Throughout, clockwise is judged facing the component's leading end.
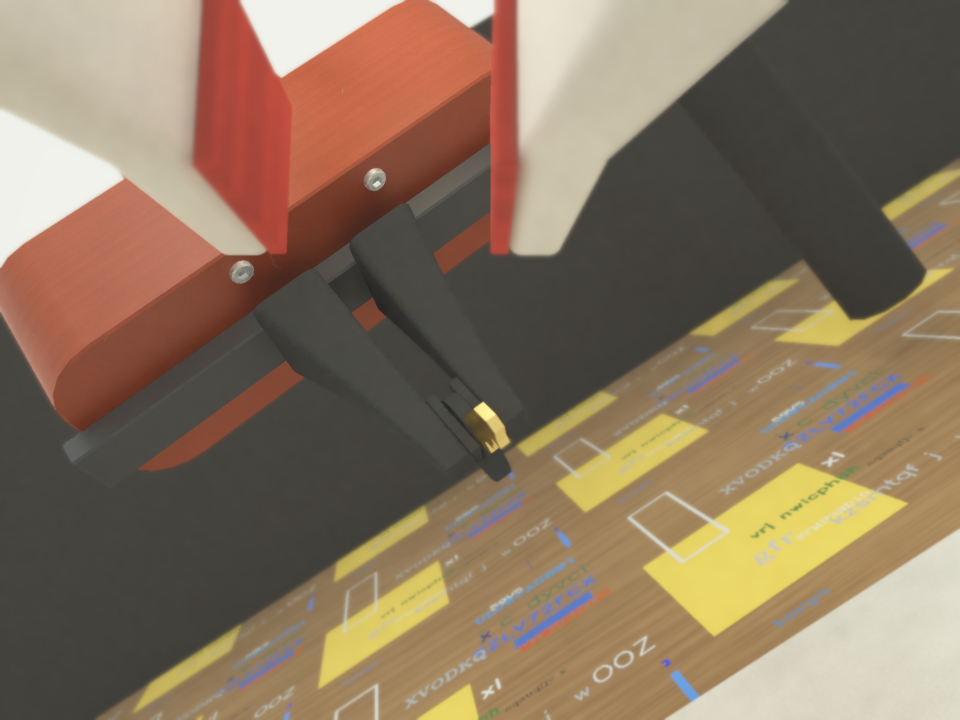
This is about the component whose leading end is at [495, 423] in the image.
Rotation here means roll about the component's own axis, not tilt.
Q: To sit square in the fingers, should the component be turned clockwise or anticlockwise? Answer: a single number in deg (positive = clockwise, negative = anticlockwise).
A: -3
